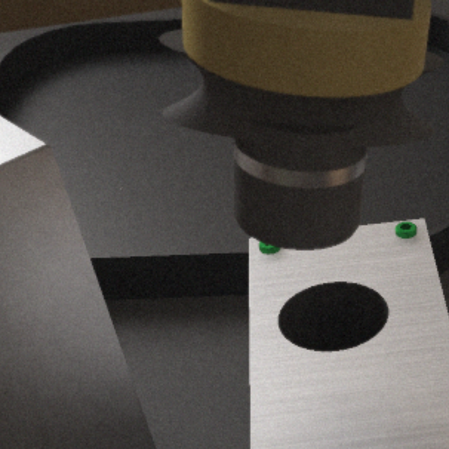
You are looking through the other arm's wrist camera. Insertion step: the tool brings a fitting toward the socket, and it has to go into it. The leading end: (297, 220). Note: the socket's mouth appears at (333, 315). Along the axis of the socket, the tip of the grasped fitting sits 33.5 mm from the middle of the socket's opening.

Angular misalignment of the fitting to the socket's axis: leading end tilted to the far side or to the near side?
Near side
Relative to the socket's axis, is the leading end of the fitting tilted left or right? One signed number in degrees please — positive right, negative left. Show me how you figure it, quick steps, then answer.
Leading end at (297, 220)
30 mm back along its center line: (304, 73)
If it were straight, that would be at (274, 78)
The difference has a component of 30.6 px right
At about 5.56 px/mm, that's 30.6 / 5.56 = 5.5 mm
Its top leans asin(5.5 / 30) = 11° that way, so its leading end points left
Final answer: -11
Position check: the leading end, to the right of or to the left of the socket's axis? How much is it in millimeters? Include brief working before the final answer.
Leading end at (297, 220), socket at (333, 315)
Gap along the axis ≈ 33.5 mm
Pushed straight in, it lands at (317, 346)
Its miss has a component of 19.9 px left
Scale that way ≈ 4.38 px/mm
Offset = 19.9 / 4.38 = 4.5 mm
Final answer: Left, 4.5 mm
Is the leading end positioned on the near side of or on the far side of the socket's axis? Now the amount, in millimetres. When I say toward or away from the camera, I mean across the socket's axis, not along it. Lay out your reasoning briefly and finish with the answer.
Leading end at (297, 220), socket at (333, 315)
Gap along the axis ≈ 33.5 mm
Pushed straight in, it lands at (317, 346)
Its miss has a component of 28.6 px to the near side
Scale that way ≈ 2.76 px/mm
Offset = 28.6 / 2.76 = 10.4 mm
Final answer: Near side, 10.4 mm
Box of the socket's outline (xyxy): [278, 281, 388, 351]
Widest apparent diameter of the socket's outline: 111 px
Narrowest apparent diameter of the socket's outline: 69 px
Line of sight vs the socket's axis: 52 degrees
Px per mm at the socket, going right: 4.3
